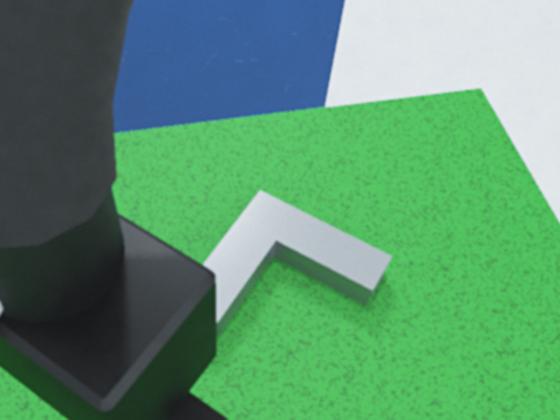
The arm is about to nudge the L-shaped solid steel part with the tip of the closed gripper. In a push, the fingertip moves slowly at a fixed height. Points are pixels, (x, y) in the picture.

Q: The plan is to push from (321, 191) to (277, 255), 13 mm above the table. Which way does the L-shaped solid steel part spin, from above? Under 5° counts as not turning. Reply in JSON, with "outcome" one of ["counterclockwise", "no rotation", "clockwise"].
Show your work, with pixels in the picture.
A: In the picture, it goes mostly down.
The center of mass is at (275, 260).
The push's line passes through the center of mass.
Pushing down, through the center of mass, slides it with almost no turn.
Answer: {"outcome": "no rotation"}
